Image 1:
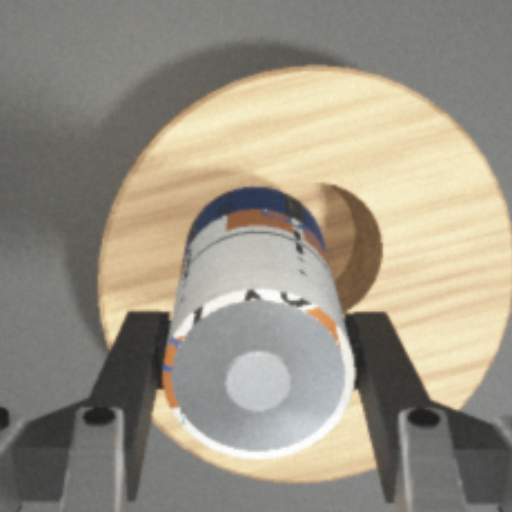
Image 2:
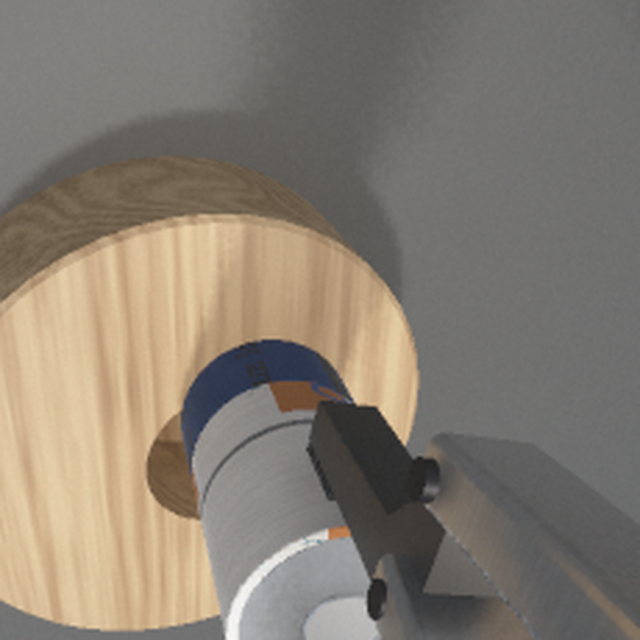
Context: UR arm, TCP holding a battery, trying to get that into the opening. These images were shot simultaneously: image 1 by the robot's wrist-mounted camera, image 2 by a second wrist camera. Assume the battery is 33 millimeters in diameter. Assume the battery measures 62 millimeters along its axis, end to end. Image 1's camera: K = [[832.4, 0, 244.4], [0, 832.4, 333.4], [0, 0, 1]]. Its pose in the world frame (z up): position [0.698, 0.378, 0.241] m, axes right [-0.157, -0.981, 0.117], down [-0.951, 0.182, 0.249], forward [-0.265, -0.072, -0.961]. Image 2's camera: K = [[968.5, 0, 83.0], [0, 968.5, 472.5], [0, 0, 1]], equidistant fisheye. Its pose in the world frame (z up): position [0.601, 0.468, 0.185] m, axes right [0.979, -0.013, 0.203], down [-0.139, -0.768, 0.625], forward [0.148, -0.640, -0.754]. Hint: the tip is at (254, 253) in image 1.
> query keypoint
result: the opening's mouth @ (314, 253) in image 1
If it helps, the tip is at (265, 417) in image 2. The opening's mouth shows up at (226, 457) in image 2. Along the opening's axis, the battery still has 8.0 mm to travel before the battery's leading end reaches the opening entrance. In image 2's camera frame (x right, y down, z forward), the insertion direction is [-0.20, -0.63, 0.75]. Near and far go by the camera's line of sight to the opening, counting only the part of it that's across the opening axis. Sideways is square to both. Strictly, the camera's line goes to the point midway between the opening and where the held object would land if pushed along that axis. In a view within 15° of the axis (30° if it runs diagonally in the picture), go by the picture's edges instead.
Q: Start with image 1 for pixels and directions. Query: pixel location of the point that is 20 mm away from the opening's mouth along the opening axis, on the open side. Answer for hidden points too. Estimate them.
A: (332, 267)
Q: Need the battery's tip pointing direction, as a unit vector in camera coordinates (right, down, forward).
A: [0.00, -0.44, 0.90]
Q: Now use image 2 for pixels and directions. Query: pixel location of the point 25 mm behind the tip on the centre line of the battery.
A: (291, 486)
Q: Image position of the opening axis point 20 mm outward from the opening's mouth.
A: (258, 521)
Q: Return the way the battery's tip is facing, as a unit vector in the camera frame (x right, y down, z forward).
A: [-0.02, -0.52, 0.85]
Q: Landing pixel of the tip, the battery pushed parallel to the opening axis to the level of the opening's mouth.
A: (251, 393)
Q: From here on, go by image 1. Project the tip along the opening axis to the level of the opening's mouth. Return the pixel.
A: (250, 248)
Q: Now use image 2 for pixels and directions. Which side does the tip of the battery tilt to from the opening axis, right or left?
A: Right
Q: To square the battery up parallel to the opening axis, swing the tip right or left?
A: Left
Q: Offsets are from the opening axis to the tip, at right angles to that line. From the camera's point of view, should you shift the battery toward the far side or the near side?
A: The far side
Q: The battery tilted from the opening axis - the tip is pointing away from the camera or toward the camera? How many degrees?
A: 12° away
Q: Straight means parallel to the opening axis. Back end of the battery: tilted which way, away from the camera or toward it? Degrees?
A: Toward the camera, 12°
